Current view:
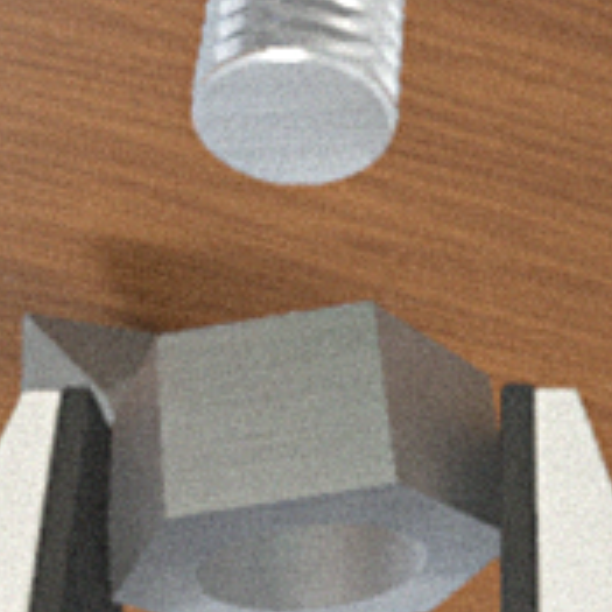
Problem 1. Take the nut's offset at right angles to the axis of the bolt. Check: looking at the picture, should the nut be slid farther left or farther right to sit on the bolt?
Farther left
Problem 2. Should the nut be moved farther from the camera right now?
No
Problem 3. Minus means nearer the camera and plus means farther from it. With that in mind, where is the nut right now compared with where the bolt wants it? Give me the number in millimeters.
+11 mm
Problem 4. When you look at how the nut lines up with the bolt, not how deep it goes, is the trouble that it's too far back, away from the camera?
Yes
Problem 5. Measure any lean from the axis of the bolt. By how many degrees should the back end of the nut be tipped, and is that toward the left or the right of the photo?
9°, toward the left.
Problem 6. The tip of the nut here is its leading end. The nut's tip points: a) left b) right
a
